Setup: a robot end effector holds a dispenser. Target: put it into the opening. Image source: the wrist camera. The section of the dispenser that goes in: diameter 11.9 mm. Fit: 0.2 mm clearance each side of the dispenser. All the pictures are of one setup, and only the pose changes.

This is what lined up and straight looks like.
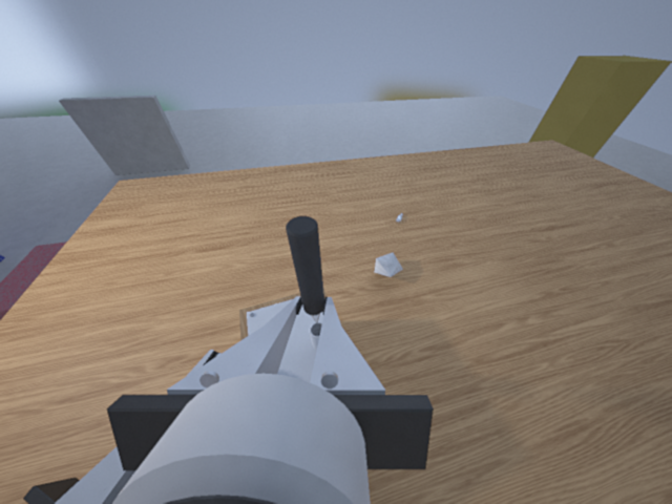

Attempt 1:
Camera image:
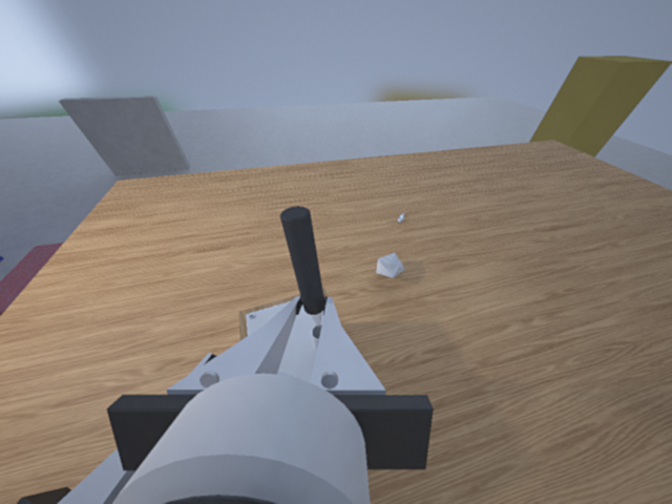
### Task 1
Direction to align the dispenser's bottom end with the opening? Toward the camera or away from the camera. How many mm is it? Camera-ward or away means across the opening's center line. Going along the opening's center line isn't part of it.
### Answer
0.0 mm
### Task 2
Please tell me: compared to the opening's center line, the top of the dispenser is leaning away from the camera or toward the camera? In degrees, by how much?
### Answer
Away, 9 degrees
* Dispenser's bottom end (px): (318, 325)
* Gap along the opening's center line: 11.0 mm
